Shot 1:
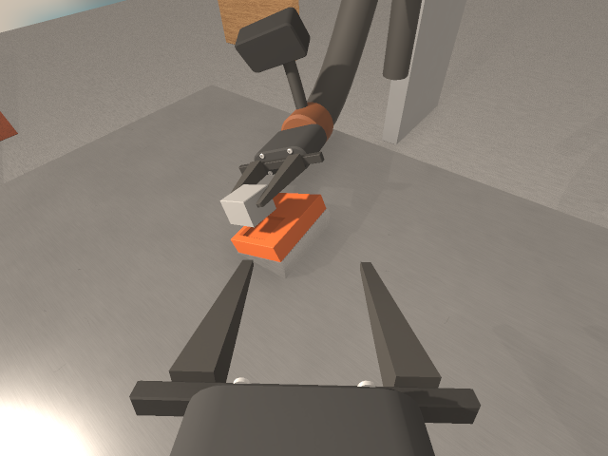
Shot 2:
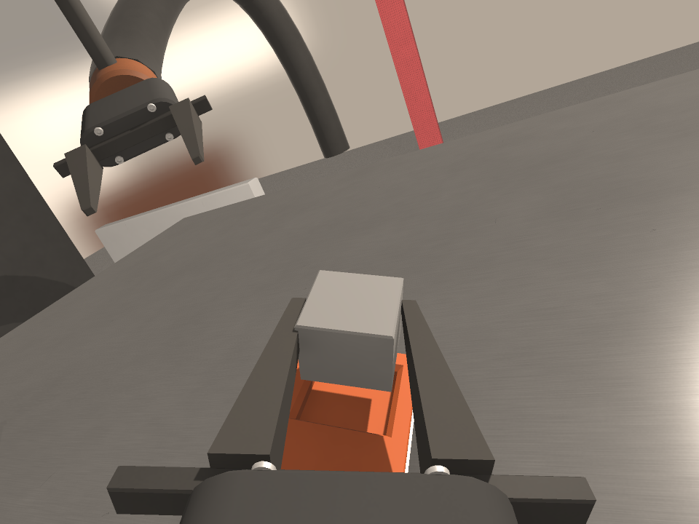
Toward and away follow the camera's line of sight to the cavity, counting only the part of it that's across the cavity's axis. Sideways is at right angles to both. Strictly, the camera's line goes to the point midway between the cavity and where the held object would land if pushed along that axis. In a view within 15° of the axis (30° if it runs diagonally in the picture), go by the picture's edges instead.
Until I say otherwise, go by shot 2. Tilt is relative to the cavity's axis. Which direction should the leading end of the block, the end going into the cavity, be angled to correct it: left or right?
left

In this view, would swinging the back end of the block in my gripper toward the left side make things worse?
Yes

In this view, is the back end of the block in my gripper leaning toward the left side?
Yes

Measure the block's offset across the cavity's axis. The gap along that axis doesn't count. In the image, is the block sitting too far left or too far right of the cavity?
Right

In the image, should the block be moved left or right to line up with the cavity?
Left

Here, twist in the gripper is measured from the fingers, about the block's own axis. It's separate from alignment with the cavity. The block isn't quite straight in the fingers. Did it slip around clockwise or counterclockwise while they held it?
It slipped around clockwise, 10 degrees.

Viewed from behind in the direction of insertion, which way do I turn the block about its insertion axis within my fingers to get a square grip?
Anticlockwise

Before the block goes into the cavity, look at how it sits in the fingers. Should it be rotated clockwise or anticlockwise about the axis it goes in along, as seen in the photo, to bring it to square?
It should be rotated anticlockwise.

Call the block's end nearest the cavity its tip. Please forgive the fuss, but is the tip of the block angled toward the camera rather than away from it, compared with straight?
No

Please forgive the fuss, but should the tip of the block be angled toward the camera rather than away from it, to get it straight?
Yes

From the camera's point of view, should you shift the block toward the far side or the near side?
The near side

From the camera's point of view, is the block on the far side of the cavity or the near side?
The far side

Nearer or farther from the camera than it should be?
farther
